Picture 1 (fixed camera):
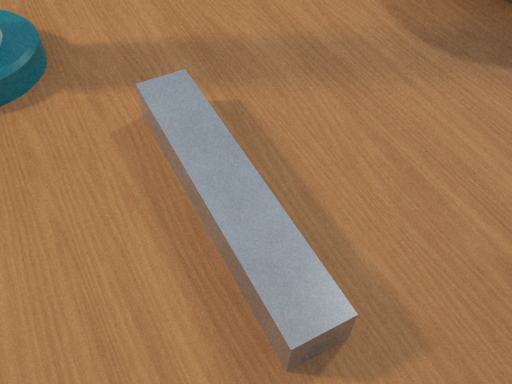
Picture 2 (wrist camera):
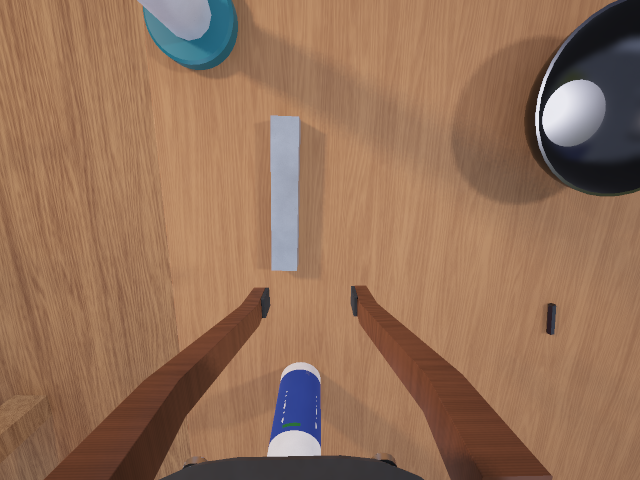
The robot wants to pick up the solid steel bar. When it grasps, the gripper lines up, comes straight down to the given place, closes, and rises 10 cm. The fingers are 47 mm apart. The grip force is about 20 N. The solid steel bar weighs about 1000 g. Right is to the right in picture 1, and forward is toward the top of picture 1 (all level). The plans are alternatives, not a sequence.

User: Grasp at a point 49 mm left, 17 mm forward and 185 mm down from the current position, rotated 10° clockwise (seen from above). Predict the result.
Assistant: It's held firmly, and lifts cleanly.

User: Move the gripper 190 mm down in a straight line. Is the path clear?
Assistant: No

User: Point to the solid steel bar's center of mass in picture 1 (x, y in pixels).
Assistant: (227, 194)

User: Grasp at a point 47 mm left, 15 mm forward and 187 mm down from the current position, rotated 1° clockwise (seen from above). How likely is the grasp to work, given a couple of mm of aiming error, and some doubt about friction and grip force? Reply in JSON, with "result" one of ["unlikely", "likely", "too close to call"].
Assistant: {"result": "likely"}

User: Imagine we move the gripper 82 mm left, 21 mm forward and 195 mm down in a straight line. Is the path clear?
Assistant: No

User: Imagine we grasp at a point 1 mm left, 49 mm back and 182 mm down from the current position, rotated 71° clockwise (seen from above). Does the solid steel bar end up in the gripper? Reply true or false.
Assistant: false

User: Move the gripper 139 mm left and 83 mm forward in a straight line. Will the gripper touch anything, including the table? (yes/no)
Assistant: no

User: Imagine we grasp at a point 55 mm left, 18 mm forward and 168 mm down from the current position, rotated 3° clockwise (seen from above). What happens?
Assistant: The fingers miss it, and close on air.

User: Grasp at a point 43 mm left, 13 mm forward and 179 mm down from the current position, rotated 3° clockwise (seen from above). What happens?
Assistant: It's held firmly, and lifts cleanly.

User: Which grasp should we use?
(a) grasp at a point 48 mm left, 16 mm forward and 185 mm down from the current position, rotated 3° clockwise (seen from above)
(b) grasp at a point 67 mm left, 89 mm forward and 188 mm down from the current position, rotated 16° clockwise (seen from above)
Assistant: (a)
